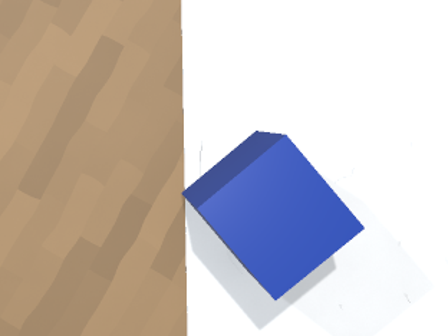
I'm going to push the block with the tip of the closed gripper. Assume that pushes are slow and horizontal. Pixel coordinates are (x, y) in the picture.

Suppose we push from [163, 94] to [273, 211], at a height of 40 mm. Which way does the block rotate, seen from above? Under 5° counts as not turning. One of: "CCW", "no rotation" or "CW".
no rotation
